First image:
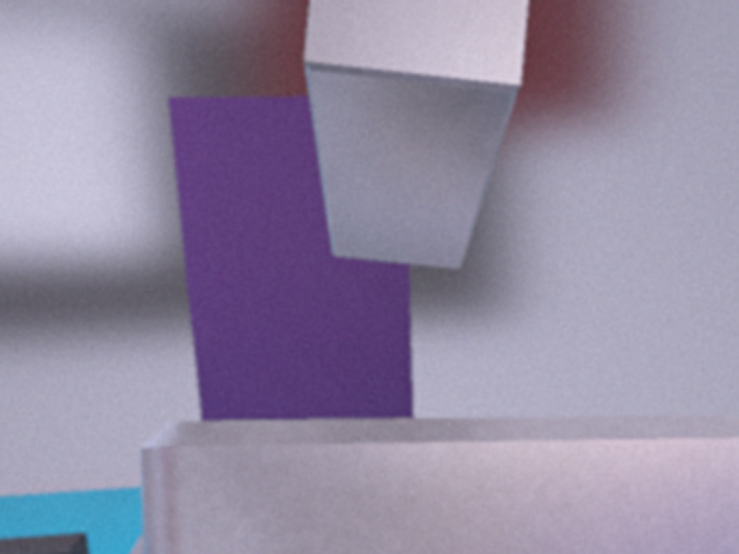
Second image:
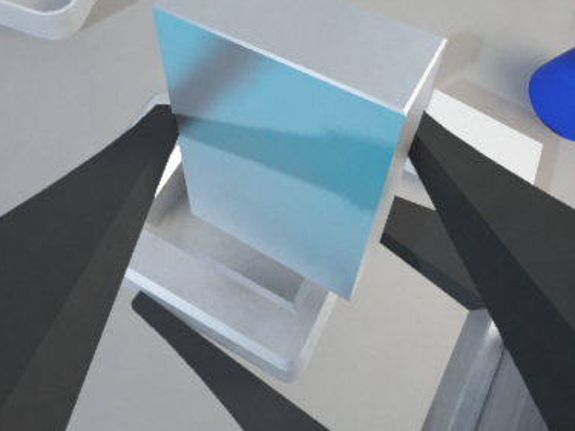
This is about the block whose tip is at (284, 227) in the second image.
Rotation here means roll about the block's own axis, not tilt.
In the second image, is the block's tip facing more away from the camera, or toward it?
Away
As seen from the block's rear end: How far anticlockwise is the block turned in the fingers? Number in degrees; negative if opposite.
-30
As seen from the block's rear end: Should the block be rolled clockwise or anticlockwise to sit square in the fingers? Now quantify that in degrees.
Anticlockwise, 30°
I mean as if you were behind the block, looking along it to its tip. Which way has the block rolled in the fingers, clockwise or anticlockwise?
Clockwise
